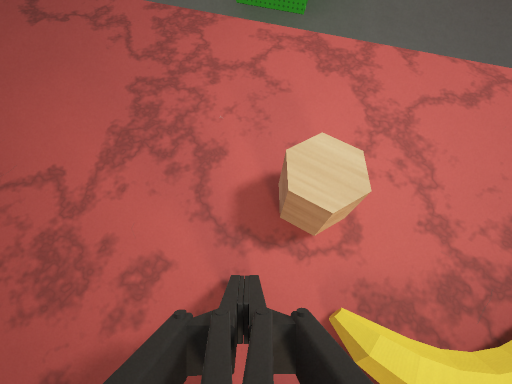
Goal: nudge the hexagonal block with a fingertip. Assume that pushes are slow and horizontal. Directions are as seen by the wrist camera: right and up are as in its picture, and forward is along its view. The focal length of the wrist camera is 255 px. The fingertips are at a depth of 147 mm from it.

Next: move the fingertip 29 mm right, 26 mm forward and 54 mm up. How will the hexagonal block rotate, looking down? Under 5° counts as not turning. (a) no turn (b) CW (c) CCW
b

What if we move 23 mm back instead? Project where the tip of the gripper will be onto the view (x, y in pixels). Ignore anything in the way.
[242, 308]

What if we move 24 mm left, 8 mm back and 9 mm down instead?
[199, 311]

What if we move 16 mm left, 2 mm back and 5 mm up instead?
[216, 283]
